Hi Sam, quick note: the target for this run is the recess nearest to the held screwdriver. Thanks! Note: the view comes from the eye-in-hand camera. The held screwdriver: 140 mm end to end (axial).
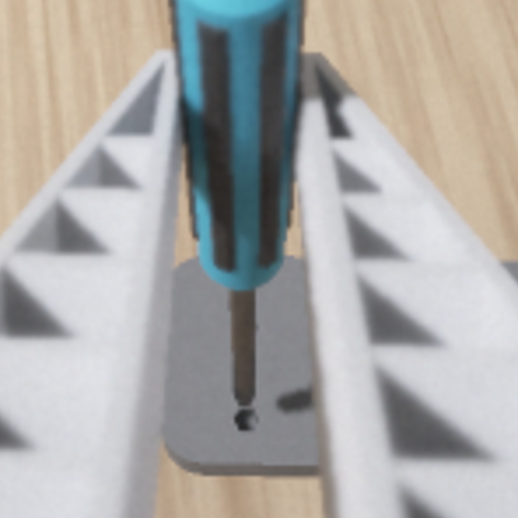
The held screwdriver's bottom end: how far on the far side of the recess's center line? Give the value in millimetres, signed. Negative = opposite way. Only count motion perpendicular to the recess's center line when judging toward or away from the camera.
0.2
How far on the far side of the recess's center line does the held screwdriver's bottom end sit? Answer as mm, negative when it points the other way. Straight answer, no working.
0.2
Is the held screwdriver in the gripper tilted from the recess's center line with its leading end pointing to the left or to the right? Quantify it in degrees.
right, 1 deg
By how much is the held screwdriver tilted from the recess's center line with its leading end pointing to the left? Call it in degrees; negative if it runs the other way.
-1
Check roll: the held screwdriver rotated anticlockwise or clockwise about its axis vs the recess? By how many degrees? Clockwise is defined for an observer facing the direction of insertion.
Can't tell exactly from this view: somewhere between 18 deg clockwise and 21 deg anticlockwise. I'd look again from closer, or from another side.
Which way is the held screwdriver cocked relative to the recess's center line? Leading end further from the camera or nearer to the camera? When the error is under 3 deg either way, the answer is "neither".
neither
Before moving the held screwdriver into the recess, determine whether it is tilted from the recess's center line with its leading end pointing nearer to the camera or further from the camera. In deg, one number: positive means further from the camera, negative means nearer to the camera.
2
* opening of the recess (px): (246, 418)
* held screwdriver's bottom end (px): (244, 396)
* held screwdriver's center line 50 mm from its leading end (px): (242, 298)
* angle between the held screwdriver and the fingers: 51 deg
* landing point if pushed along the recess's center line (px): (243, 417)
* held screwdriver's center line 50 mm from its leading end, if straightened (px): (247, 284)
